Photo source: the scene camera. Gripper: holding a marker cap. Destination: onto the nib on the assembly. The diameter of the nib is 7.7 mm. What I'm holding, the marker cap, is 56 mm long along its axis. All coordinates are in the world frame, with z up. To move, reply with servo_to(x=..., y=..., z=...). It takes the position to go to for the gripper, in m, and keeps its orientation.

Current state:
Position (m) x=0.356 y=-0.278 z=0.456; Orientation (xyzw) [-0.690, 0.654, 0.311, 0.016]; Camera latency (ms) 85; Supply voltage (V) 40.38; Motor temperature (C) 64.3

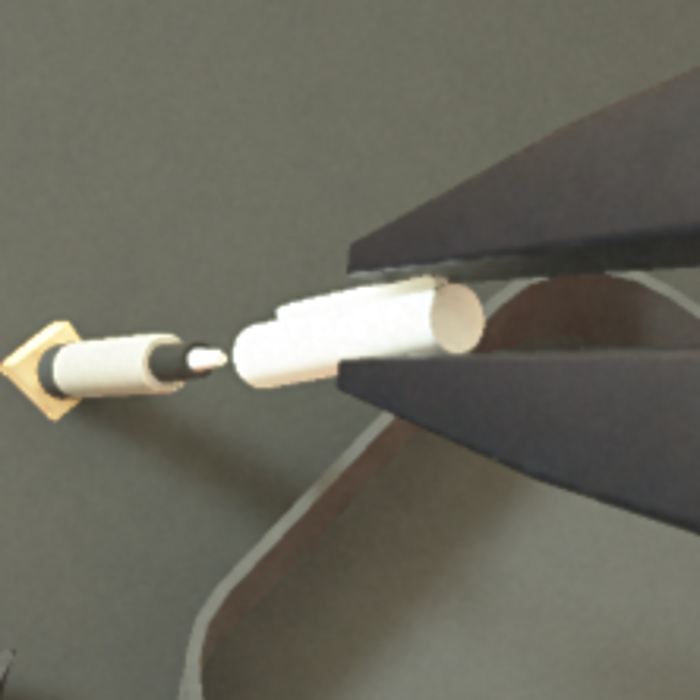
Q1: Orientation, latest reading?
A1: [-0.690, 0.654, 0.311, 0.016]

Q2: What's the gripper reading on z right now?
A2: 0.456
